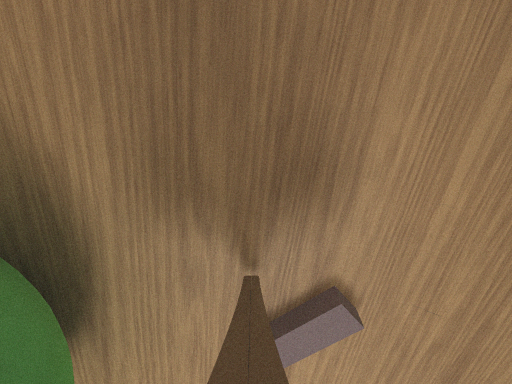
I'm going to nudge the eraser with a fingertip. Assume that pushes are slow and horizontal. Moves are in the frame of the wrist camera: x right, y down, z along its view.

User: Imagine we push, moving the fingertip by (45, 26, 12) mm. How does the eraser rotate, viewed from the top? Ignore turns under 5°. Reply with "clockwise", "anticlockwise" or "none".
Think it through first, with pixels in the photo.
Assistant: The push goes from (251, 278) to (330, 317).
In the photo, it goes mostly right.
The center of mass is at (305, 329).
The push's line passes above the center of mass.
Pushing right, above the center of mass, turns it clockwise.
Answer: clockwise
